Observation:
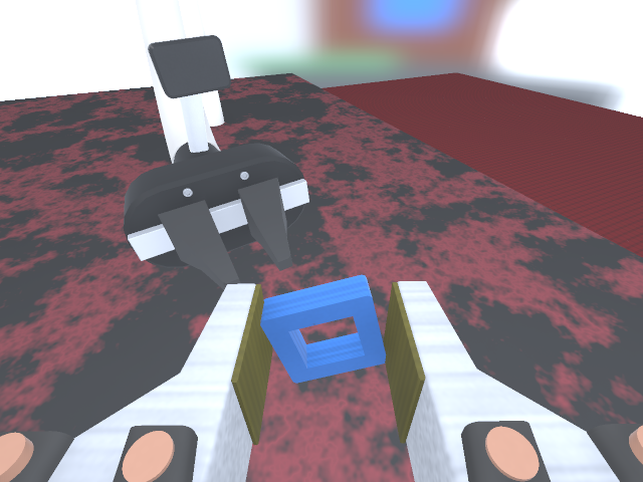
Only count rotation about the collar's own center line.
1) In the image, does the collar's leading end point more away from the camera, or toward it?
Away
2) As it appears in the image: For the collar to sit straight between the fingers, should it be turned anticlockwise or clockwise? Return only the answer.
Clockwise
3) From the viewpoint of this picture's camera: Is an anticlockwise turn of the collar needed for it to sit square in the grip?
No
